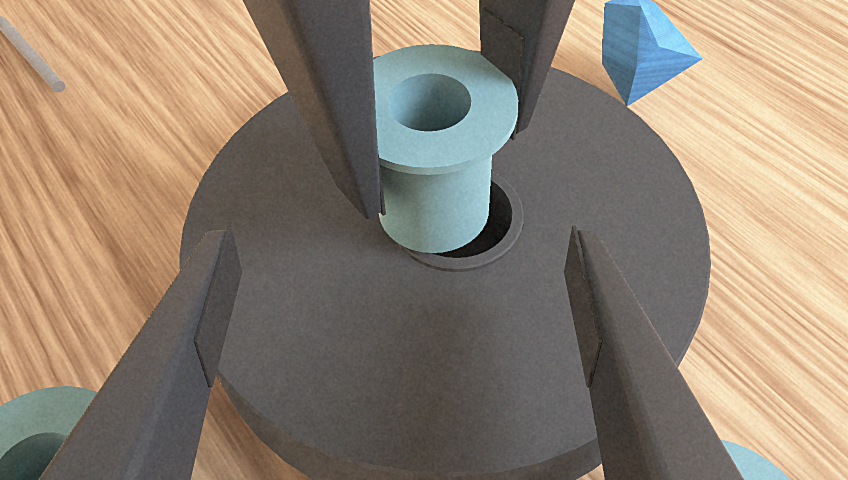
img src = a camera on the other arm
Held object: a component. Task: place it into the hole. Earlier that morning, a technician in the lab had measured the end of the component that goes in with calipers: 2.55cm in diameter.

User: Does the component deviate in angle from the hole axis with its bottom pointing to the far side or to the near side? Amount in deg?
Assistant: 0°

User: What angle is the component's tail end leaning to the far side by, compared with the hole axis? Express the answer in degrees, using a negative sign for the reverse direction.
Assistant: 0
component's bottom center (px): (433, 207)
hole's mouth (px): (456, 212)
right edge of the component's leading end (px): (488, 207)
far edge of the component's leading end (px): (433, 166)
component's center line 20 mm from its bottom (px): (431, 148)
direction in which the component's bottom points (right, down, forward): [0.03, 0.59, 0.81]
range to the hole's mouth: 17.2 cm
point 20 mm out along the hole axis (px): (457, 153)
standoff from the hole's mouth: 1.4 mm
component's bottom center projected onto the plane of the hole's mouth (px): (433, 211)
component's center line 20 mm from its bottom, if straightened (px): (432, 147)
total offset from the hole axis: 5.3 mm
